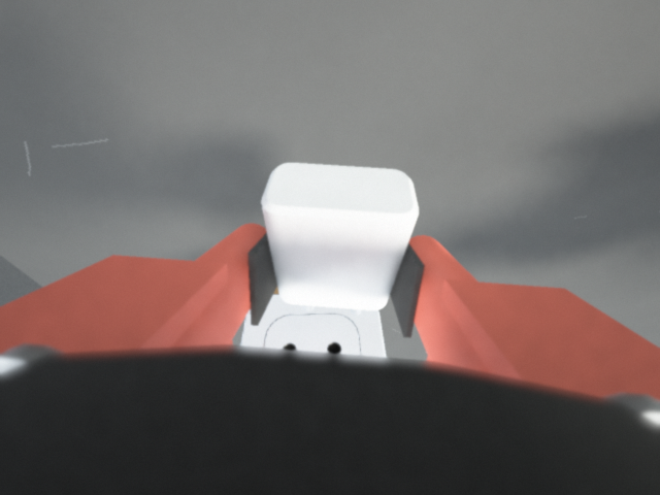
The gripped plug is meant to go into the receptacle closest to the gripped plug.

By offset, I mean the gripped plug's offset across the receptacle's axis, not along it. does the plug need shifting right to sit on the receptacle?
no
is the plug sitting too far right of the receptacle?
yes
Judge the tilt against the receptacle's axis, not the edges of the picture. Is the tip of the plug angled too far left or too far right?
Too far left
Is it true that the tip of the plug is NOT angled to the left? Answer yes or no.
no
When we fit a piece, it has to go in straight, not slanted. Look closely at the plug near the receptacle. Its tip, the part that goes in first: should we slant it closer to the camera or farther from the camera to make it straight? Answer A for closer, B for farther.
B
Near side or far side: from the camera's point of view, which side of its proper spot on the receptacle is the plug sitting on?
Far side
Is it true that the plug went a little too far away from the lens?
Yes
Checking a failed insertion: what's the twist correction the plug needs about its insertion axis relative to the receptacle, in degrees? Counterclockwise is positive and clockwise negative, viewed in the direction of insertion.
6°
